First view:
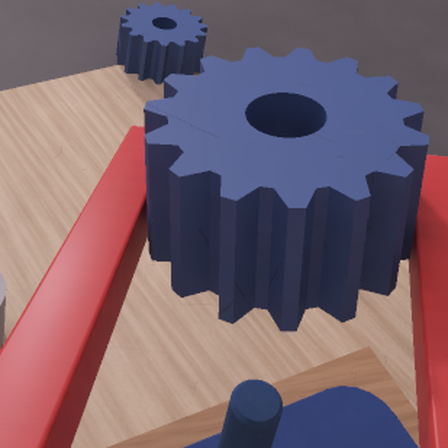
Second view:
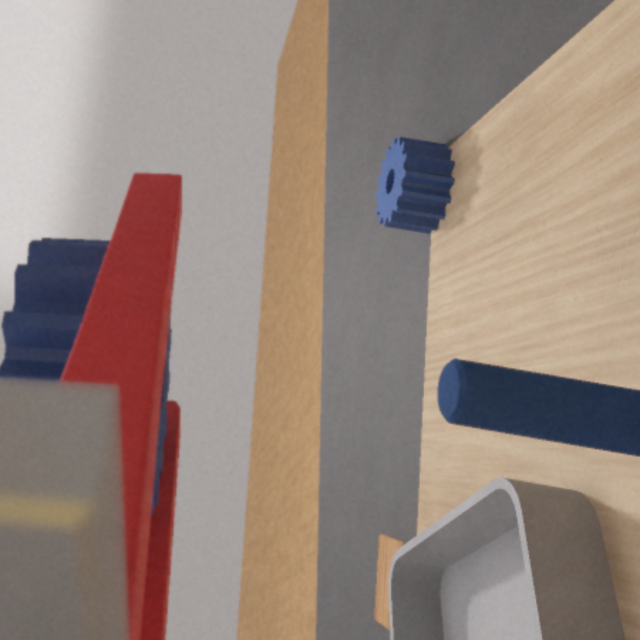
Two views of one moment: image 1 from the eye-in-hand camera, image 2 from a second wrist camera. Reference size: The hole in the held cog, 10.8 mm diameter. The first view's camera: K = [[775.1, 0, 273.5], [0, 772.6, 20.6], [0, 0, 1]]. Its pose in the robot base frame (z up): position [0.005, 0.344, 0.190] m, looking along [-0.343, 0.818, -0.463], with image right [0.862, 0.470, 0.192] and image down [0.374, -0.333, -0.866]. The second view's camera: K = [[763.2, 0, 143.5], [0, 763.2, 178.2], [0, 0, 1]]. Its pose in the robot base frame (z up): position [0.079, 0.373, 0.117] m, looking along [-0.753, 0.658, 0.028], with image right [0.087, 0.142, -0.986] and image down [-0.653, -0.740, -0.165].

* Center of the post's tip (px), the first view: (257, 400)
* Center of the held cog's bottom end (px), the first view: (279, 226)
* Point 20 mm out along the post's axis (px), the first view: (280, 319)
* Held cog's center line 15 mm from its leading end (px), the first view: (284, 139)
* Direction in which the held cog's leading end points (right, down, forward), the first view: [-0.04, 0.89, 0.45]
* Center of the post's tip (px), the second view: (447, 390)
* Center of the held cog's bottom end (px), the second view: (162, 372)
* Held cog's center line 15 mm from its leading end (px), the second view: (59, 366)
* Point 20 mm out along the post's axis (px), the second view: (308, 365)
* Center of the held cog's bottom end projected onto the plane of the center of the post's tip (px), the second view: (442, 421)
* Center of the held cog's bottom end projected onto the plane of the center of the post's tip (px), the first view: (232, 405)
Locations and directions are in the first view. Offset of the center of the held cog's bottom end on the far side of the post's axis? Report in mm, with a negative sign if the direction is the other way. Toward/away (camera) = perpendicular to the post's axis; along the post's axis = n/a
-2.4
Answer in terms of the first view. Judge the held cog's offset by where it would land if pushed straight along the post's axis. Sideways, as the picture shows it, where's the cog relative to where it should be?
Too far left
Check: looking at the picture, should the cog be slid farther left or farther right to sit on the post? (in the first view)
Farther right
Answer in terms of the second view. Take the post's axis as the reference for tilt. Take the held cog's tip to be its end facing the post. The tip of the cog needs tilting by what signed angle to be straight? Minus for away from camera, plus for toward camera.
-6°
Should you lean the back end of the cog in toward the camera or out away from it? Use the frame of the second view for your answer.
toward
